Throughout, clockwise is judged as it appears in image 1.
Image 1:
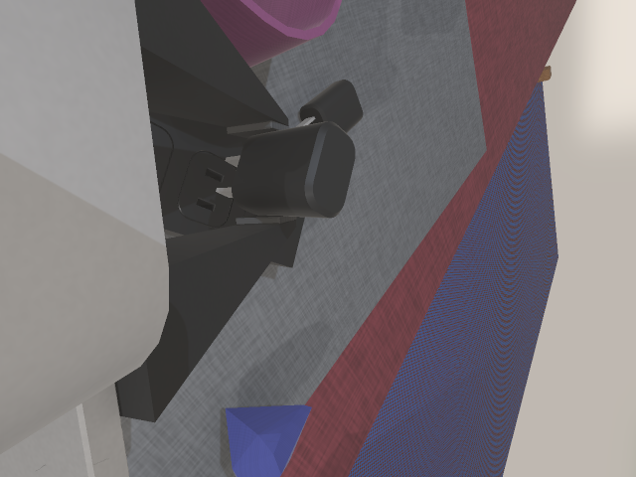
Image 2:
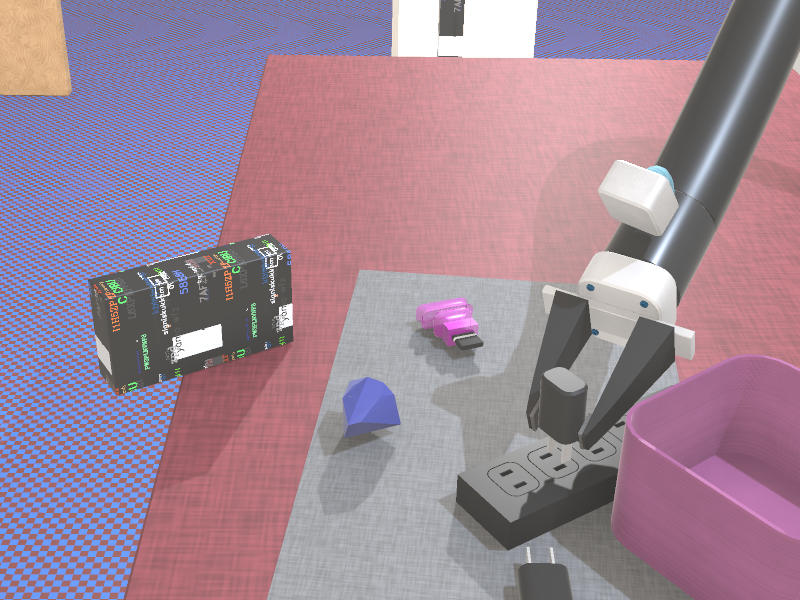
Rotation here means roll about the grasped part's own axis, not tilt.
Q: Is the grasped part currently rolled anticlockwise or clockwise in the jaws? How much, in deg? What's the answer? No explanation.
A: Clockwise, 24.8°
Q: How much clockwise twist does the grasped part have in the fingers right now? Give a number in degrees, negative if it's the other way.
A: 24.8
